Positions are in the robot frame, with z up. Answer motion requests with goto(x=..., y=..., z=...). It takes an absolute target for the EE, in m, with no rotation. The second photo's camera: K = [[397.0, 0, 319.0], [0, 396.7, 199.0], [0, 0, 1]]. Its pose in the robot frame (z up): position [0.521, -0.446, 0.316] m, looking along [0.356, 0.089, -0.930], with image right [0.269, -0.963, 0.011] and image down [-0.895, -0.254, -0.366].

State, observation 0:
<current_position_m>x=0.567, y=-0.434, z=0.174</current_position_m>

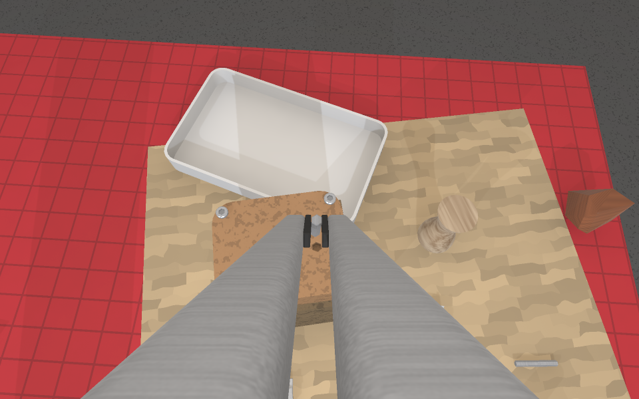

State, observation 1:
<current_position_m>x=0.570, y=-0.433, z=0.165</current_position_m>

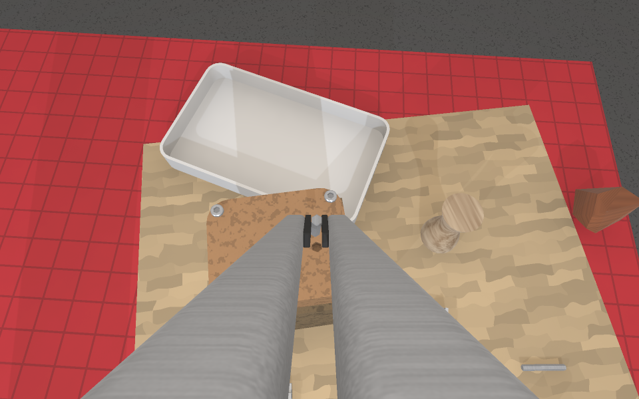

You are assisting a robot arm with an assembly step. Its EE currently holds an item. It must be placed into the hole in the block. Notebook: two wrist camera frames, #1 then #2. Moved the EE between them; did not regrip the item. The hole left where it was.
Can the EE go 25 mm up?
goto(x=0.570, y=-0.433, z=0.190)
